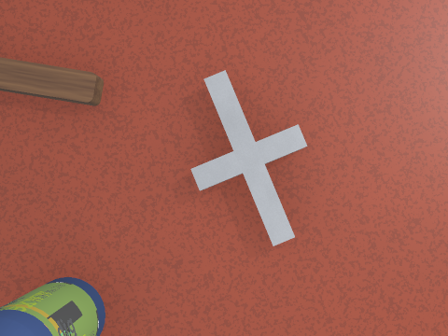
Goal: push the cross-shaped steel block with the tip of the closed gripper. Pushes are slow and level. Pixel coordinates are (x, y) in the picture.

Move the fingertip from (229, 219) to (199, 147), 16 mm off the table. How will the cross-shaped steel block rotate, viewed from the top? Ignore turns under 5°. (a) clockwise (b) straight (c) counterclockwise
a
